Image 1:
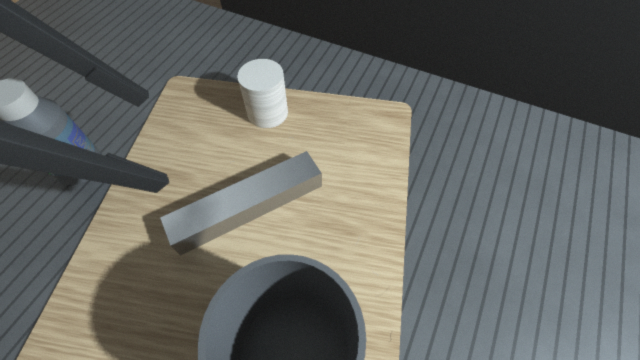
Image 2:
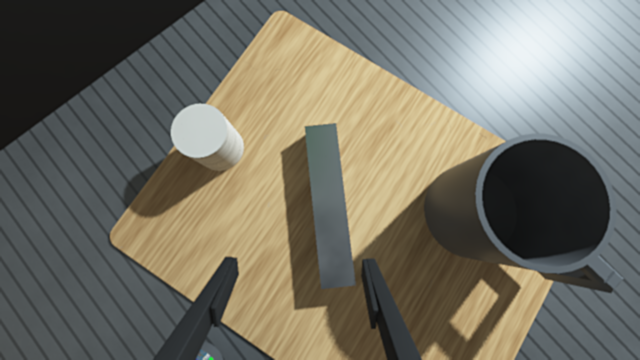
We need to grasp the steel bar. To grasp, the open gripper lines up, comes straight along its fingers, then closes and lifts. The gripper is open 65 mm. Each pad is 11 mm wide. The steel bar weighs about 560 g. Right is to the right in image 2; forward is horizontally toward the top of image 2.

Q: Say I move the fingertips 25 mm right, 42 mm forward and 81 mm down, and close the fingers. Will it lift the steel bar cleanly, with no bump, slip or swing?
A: Yes.

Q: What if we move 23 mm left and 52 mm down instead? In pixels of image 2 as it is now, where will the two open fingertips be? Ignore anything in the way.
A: [224, 257] and [318, 258]

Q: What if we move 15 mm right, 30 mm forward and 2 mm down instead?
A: [269, 208] and [388, 209]

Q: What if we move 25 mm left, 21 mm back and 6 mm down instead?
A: [193, 304] and [314, 305]

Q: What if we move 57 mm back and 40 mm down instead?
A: [251, 353] and [354, 354]
